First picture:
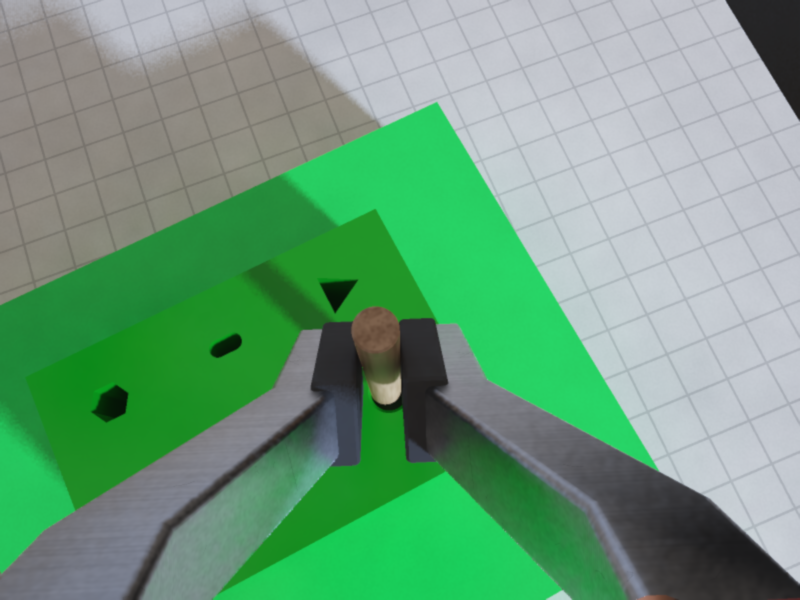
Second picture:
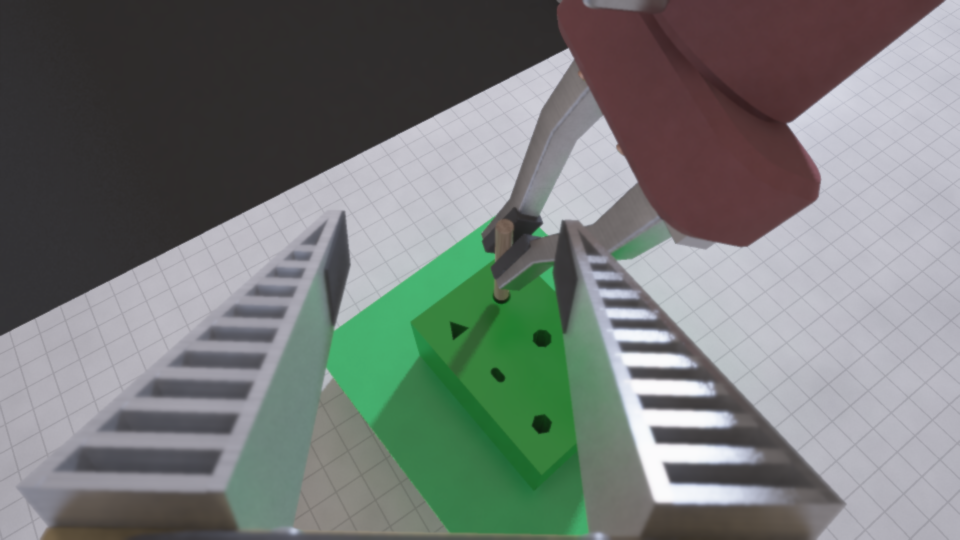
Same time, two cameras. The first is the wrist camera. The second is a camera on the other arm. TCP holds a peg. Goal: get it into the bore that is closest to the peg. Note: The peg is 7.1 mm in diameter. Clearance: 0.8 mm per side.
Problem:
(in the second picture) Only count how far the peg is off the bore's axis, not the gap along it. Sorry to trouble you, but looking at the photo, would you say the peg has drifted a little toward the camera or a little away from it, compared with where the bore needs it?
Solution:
toward
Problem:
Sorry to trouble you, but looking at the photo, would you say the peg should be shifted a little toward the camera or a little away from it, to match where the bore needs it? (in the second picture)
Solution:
away
